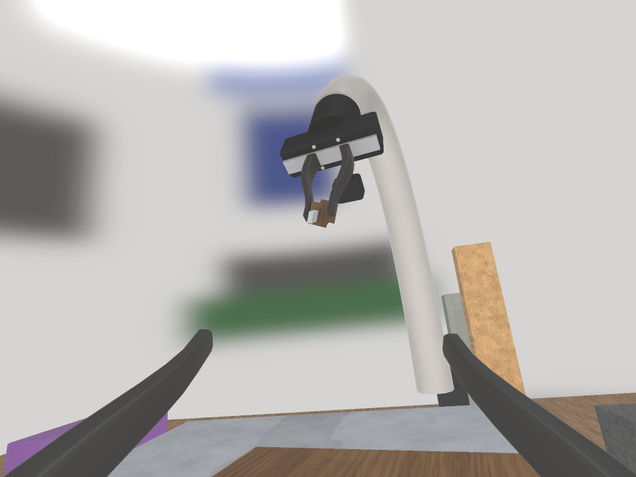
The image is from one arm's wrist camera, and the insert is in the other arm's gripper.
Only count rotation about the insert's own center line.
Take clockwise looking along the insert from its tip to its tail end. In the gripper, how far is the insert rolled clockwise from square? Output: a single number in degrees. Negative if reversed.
25
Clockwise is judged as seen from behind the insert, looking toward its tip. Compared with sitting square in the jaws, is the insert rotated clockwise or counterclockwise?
counterclockwise
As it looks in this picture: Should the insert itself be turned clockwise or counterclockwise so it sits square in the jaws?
counterclockwise
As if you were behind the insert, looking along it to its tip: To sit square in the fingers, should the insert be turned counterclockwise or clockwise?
clockwise
